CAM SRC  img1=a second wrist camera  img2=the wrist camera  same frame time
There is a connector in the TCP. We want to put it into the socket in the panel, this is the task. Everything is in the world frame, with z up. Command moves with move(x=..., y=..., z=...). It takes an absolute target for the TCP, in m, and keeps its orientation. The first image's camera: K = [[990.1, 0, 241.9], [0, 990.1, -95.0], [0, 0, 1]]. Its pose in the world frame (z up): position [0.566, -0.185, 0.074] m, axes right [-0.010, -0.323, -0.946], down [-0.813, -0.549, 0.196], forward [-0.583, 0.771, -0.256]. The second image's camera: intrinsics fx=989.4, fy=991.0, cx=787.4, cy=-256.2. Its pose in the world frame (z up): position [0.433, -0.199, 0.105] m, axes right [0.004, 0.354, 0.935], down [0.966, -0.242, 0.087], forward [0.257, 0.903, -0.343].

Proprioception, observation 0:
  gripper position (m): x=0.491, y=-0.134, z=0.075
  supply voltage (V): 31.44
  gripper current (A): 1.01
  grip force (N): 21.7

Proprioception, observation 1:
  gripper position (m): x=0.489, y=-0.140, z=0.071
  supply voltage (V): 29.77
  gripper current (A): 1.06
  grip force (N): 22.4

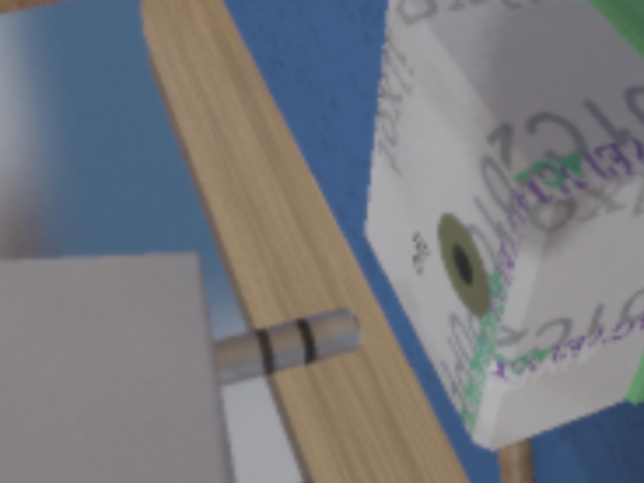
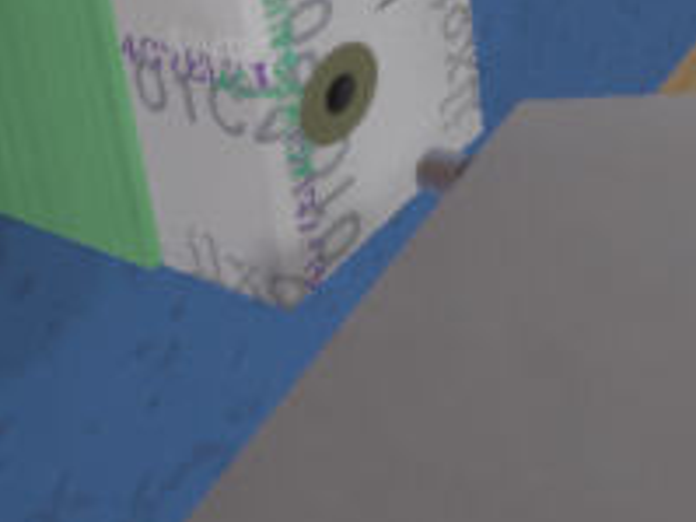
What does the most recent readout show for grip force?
22.4 N
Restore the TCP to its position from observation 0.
move(x=0.491, y=-0.134, z=0.075)
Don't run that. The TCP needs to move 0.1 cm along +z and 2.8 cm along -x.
move(x=0.461, y=-0.140, z=0.072)
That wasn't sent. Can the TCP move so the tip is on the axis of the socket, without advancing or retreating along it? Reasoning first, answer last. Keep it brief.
Now at x=0.489, y=-0.140, z=0.071
Move by x=-0.002, y=0.003, z=0.000
x: 0.489 - 0.002 = 0.487
y: -0.140 + 0.003 = -0.137
z: 0.071 + 0.000 = 0.071
Answer: move(x=0.487, y=-0.137, z=0.071)
